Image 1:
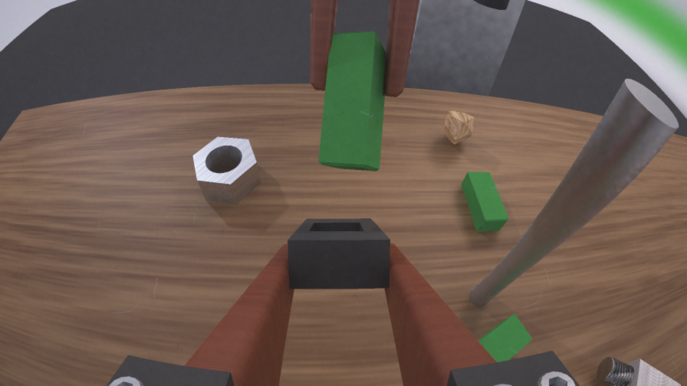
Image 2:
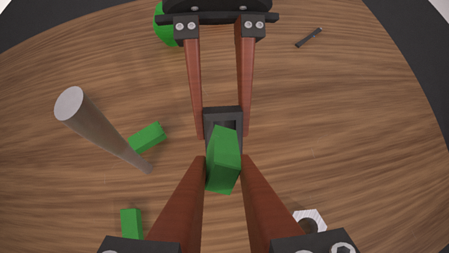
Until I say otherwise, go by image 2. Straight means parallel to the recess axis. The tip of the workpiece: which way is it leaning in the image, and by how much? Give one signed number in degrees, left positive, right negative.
-5°

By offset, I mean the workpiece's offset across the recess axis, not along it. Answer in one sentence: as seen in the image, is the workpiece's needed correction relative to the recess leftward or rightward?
Its needed correction is rightward.

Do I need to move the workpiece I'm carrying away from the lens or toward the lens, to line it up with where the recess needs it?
I need to move it away from the lens.

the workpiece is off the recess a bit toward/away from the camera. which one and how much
toward, 7 mm

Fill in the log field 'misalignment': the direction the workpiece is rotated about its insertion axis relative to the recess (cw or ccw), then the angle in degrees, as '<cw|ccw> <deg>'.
cw 19

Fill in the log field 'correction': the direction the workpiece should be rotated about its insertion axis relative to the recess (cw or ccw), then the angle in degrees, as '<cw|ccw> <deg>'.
ccw 19

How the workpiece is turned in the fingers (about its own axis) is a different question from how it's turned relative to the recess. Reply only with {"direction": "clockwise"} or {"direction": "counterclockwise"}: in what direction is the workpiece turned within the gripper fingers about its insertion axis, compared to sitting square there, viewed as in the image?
{"direction": "clockwise"}

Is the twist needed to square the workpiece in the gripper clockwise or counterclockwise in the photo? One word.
counterclockwise
